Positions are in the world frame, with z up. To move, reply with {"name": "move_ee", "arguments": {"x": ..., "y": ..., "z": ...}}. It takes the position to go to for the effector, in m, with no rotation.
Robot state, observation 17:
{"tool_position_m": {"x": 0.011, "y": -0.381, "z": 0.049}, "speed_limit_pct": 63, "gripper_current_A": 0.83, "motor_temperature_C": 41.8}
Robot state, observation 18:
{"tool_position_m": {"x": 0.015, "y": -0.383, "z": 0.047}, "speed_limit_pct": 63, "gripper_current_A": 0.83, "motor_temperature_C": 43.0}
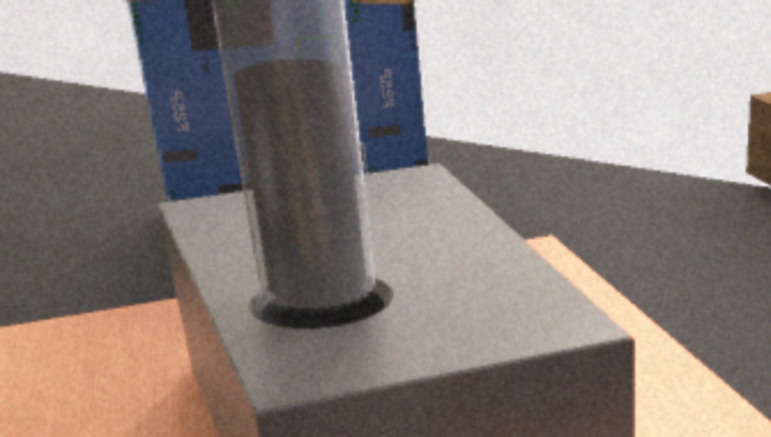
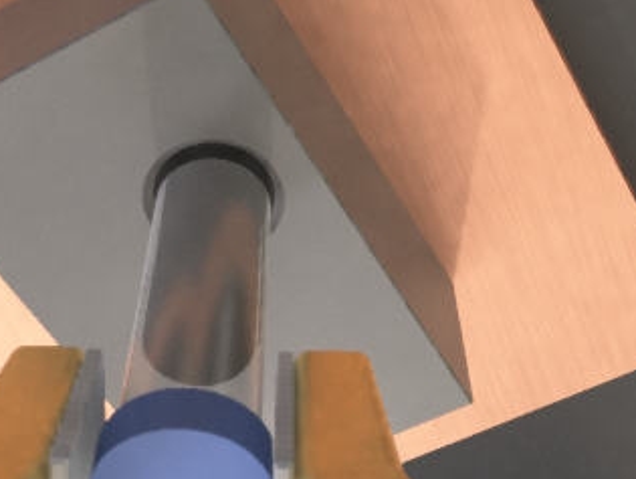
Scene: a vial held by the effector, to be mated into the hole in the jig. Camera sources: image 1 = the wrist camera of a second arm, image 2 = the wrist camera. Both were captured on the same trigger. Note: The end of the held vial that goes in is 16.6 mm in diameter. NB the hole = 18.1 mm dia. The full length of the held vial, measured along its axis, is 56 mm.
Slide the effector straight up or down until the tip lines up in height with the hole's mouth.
{"name": "move_ee", "arguments": {"x": 0.015, "y": -0.383, "z": 0.046}}

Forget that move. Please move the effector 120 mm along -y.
{"name": "move_ee", "arguments": {"x": 0.015, "y": -0.503, "z": 0.047}}

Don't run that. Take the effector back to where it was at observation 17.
{"name": "move_ee", "arguments": {"x": 0.011, "y": -0.381, "z": 0.049}}
